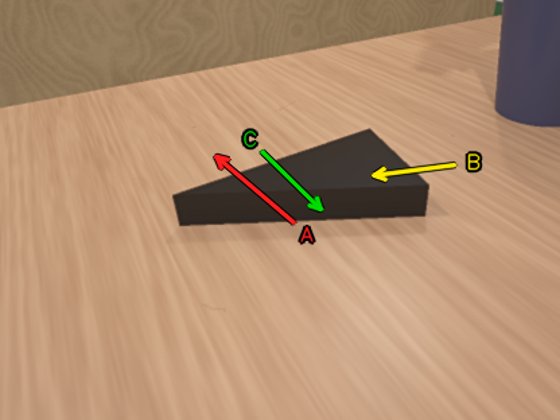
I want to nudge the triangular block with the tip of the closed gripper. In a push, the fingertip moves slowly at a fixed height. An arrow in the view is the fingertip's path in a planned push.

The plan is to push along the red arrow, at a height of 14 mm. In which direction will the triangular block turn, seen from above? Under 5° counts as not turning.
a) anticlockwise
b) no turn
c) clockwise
c
